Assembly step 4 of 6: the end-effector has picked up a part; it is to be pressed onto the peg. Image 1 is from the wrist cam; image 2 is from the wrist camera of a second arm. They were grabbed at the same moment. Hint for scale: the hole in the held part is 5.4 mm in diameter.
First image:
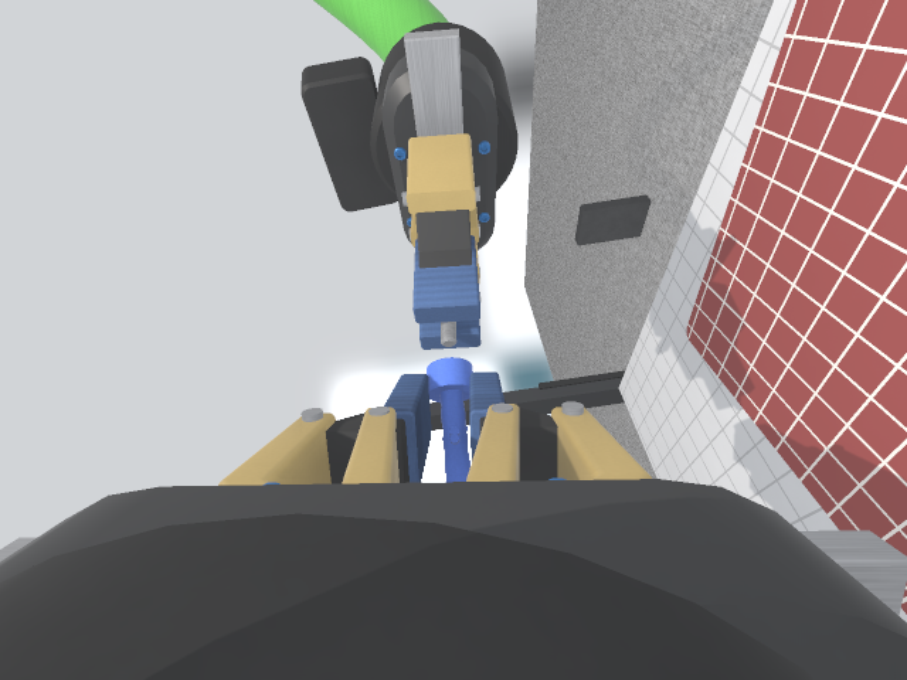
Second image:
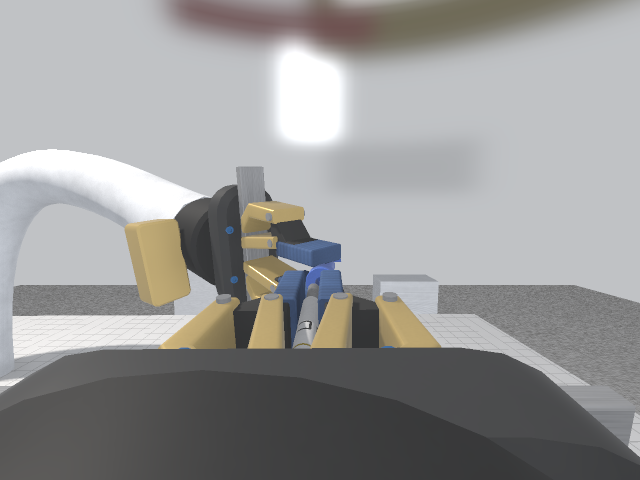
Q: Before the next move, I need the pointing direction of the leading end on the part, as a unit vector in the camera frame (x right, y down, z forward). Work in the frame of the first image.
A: [-0.08, -0.86, 0.50]
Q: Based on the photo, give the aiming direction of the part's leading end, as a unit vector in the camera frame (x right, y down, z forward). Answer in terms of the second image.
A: [-0.11, 0.14, -0.98]
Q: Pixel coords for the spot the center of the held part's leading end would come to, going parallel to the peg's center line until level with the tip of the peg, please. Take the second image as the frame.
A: (320, 287)
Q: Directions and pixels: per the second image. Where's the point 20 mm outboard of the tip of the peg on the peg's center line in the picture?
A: (315, 274)
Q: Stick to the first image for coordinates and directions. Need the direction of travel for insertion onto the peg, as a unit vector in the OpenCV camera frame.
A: [-0.03, -0.82, 0.57]
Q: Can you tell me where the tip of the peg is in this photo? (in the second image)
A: (313, 288)
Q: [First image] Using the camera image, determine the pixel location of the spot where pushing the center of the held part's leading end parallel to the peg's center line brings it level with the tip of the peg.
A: (448, 349)
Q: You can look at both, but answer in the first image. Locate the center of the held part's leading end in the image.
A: (449, 367)
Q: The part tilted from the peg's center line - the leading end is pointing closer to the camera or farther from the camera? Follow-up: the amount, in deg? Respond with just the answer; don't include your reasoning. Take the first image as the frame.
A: 4 deg closer
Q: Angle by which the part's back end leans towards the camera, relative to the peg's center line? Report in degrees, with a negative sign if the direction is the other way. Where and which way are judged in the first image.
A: -4
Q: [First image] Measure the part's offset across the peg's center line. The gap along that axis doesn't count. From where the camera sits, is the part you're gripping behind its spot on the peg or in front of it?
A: Behind
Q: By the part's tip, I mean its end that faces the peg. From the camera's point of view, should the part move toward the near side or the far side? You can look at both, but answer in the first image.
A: Toward the near side.
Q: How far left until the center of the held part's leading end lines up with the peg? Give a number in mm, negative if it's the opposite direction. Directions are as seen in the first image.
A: 0.0
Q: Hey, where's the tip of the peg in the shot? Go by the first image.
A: (448, 344)
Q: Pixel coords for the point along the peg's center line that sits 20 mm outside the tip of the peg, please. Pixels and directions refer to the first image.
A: (450, 401)
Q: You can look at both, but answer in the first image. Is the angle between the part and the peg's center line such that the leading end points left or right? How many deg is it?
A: 3 deg left
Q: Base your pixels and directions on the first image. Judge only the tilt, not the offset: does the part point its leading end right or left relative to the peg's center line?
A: Left
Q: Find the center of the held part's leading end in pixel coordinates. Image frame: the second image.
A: (320, 282)
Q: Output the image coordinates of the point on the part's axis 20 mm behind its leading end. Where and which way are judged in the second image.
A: (324, 272)
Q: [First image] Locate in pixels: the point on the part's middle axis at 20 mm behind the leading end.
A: (454, 429)
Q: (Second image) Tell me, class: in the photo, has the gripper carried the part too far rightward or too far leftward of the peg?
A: It has carried it too far rightward.
